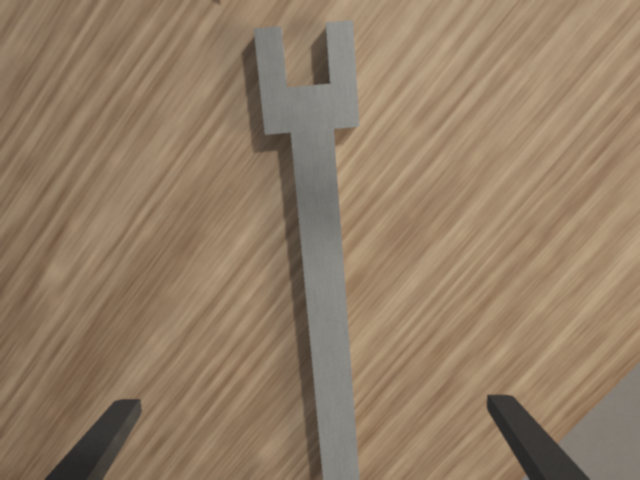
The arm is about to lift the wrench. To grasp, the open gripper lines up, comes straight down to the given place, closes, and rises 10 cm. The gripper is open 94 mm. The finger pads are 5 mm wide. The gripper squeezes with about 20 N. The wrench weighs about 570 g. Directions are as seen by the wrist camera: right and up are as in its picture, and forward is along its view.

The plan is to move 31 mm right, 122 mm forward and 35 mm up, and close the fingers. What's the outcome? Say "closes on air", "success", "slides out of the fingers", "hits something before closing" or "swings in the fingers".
success
